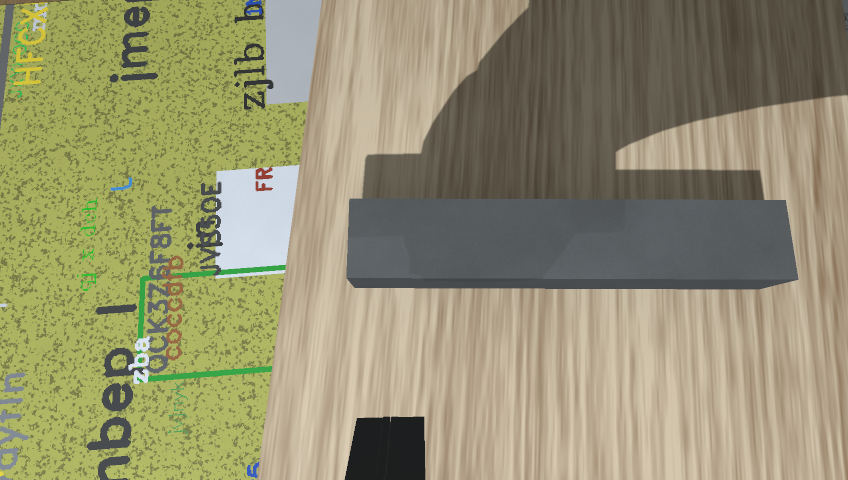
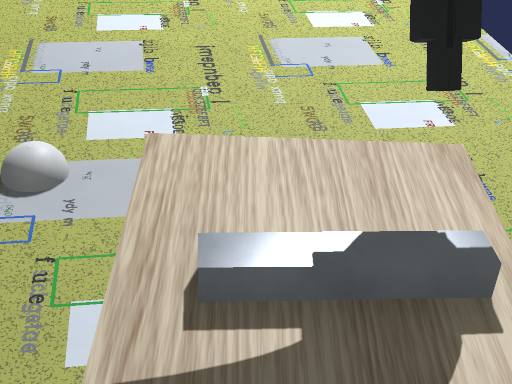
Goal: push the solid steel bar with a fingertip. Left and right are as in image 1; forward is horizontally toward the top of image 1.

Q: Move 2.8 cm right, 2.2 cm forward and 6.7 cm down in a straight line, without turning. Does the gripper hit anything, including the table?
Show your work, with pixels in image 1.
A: Path of the gripper's tip: (391, 448) to (478, 361)
Height above the table: 9.6 cm to 2.9 cm
Nothing is in the way.
Answer: No.
